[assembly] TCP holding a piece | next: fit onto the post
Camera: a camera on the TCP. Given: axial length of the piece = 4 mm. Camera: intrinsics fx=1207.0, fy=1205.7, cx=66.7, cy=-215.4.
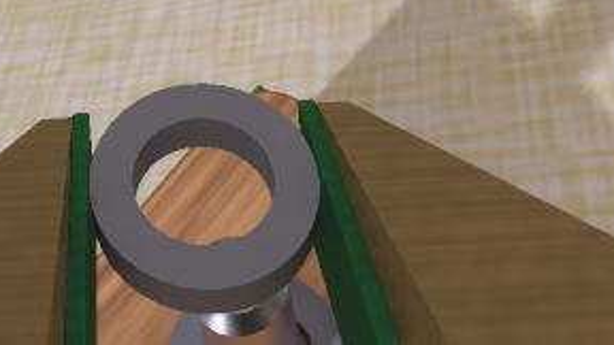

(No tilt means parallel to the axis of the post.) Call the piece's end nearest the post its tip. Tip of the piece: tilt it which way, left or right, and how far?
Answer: 8.2° to the right
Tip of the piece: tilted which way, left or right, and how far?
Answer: 8.2° to the left
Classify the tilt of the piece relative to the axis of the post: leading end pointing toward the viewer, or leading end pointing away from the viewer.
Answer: toward
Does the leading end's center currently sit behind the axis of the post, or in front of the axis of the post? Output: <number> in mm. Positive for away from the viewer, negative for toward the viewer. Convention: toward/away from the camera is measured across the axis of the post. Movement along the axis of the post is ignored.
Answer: 1
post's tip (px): (235, 278)
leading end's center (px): (203, 206)
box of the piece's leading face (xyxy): [93, 112, 316, 315]
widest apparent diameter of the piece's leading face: 225 px
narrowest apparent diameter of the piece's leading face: 202 px
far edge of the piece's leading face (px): (176, 114)
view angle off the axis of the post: 23.3°
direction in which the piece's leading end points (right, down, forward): [0.08, 0.76, 0.64]
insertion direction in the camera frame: [0.21, 0.70, 0.69]
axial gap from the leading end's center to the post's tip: 12 mm
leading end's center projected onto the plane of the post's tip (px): (222, 269)
